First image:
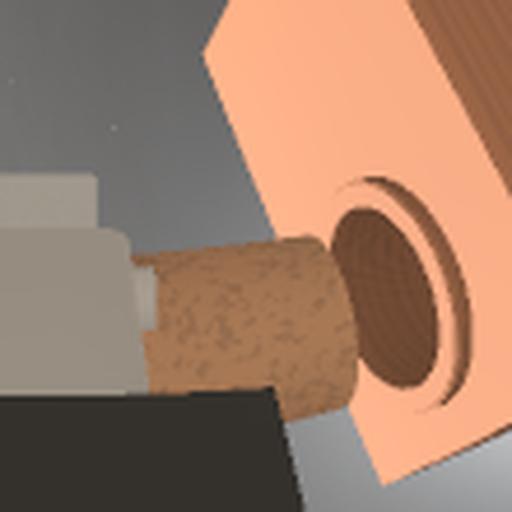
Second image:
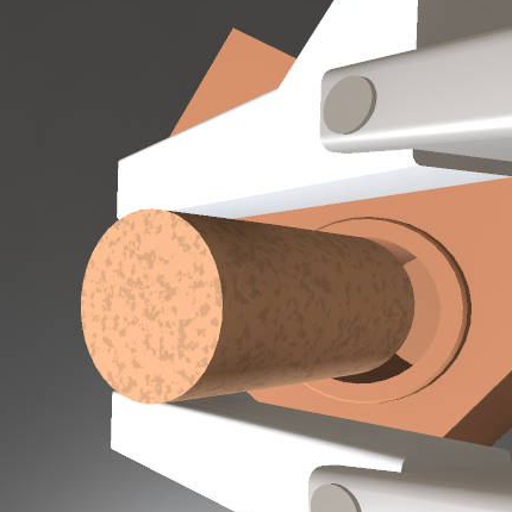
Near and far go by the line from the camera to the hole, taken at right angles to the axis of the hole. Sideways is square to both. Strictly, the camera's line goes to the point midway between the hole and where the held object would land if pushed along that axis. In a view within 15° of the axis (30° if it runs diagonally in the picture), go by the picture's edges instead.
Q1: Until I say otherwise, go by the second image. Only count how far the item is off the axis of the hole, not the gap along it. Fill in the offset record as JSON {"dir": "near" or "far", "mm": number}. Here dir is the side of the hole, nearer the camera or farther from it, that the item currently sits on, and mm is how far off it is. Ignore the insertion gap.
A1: {"dir": "near", "mm": 1.5}

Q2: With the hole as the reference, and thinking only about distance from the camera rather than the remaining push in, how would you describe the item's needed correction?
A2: Further from the camera

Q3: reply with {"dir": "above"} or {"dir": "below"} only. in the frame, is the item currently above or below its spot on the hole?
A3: {"dir": "above"}

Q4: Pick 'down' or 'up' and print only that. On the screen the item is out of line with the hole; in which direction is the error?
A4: up

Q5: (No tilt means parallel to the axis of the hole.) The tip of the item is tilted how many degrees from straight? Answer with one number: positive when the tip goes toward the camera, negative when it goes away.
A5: +10°

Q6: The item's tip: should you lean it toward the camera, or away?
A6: away

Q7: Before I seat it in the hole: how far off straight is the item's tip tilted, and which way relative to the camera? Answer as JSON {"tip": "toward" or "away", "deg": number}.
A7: {"tip": "toward", "deg": 10}
